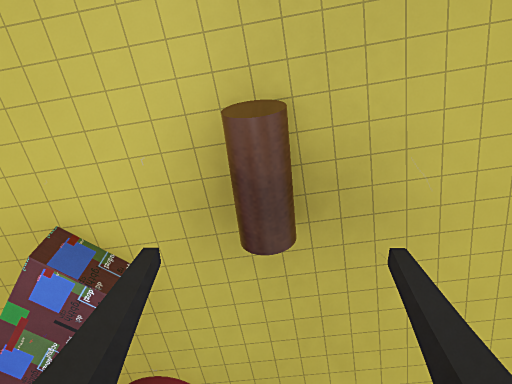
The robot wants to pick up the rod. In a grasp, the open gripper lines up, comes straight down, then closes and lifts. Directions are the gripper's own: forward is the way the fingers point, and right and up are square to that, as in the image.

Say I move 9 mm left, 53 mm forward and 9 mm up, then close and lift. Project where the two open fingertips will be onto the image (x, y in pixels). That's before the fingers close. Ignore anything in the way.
(165, 185) and (349, 185)

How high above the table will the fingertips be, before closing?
37 mm

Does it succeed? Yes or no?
No

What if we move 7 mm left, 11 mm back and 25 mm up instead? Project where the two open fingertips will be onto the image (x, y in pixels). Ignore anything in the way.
(128, 219) and (387, 219)

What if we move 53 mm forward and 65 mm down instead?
(193, 287) and (353, 288)

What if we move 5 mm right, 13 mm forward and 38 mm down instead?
(184, 298) and (382, 300)

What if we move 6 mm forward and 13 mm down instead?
(166, 268) and (381, 269)
